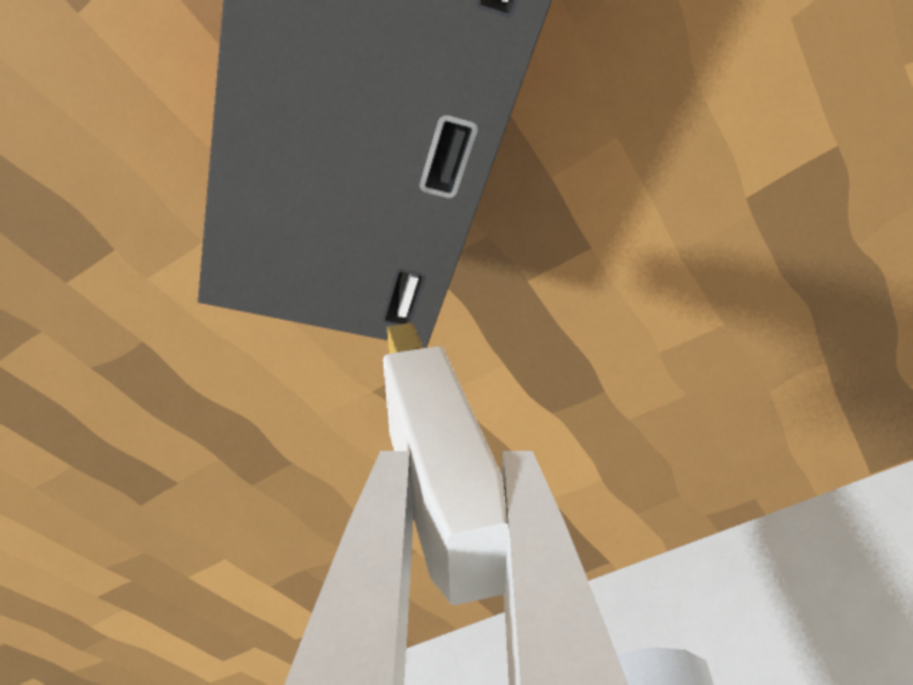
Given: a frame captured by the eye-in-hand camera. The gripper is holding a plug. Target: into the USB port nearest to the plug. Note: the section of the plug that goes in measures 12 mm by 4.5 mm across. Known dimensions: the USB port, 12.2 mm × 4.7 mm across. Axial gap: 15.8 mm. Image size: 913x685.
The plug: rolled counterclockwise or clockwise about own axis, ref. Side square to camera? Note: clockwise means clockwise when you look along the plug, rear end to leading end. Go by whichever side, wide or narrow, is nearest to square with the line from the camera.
Clockwise
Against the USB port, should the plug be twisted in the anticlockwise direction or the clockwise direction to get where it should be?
clockwise
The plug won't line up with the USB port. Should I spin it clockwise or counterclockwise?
Spin it 16.8° clockwise.
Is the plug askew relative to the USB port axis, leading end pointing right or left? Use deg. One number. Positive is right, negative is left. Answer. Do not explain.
-11.5
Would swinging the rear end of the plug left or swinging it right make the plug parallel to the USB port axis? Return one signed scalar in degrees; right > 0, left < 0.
-11.5
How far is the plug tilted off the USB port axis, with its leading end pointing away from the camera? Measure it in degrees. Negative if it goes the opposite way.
+9.9
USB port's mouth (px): [403, 299]
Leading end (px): [402, 353]
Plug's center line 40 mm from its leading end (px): [459, 514]
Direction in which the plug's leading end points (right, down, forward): [-0.25, -0.50, 0.83]
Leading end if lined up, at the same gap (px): [402, 353]
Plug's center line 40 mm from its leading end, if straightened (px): [396, 553]
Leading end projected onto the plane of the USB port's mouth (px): [403, 299]
